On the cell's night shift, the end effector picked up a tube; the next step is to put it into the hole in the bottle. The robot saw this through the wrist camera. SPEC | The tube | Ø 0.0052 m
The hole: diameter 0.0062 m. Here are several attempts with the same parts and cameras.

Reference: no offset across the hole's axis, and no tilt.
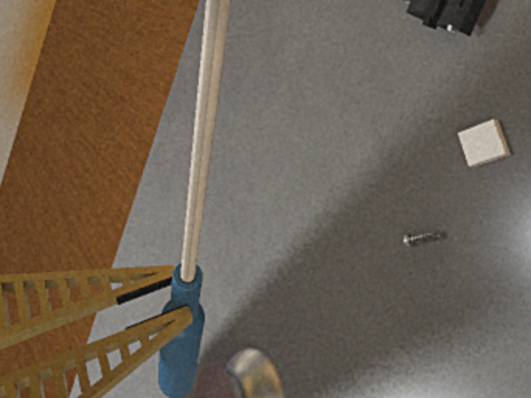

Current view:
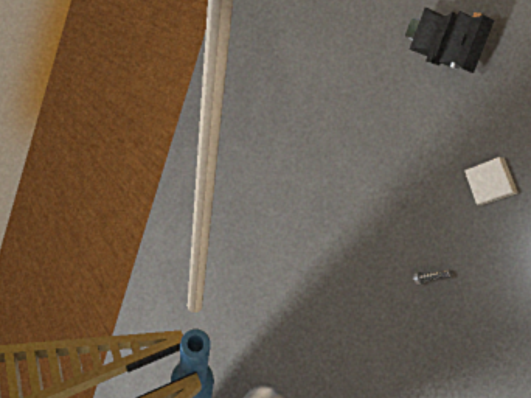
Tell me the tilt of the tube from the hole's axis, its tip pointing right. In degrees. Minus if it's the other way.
0
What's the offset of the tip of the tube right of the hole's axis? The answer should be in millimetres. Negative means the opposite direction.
-1.4
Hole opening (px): (195, 343)
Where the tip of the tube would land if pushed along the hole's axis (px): (192, 333)

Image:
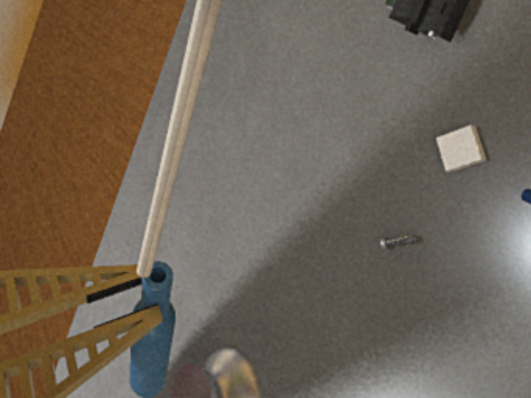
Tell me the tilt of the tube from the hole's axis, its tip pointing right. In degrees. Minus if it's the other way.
-5
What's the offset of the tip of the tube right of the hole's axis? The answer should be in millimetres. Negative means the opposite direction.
-5.2
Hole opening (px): (158, 275)
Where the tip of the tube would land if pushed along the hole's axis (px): (143, 273)

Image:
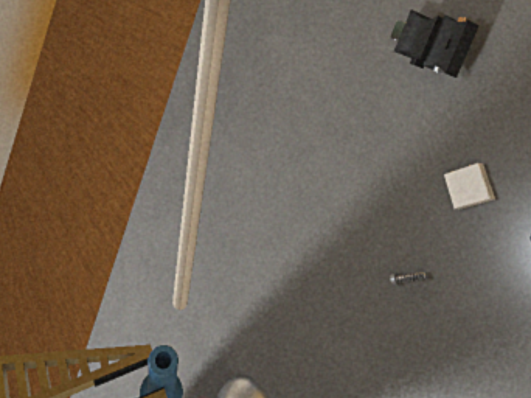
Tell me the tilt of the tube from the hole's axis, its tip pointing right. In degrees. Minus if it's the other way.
-1
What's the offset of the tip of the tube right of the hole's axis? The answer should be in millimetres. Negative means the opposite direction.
4.3
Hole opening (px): (163, 360)
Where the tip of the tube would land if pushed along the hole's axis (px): (176, 334)
